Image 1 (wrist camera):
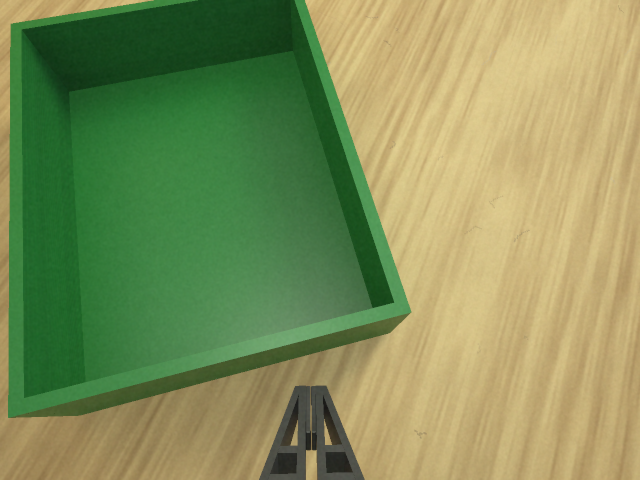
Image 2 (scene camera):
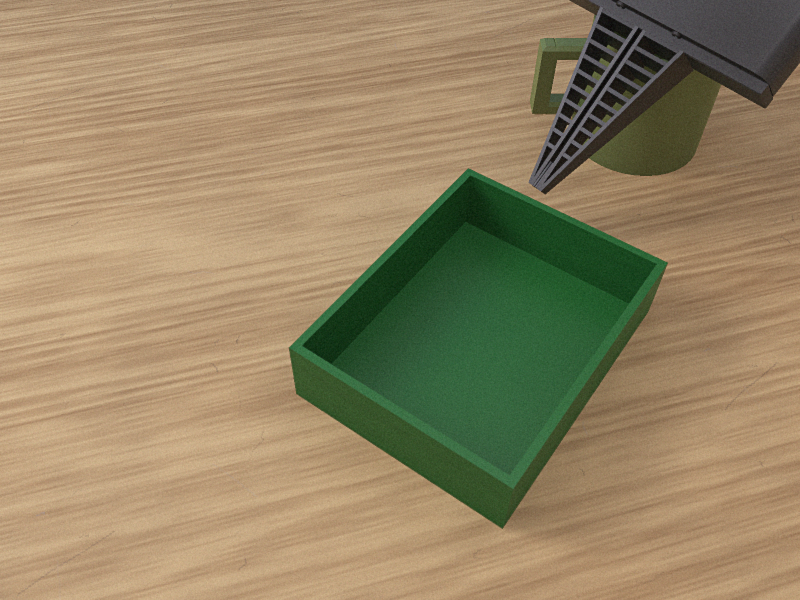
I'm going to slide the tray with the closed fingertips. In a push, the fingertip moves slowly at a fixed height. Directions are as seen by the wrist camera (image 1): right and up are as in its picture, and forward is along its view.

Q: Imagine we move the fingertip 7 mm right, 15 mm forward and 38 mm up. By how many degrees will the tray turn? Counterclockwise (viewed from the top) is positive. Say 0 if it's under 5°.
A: 13

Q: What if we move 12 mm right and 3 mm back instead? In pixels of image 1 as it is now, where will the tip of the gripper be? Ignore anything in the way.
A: [352, 398]

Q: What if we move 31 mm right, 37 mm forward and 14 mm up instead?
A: [396, 320]

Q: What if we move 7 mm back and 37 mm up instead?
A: [310, 267]
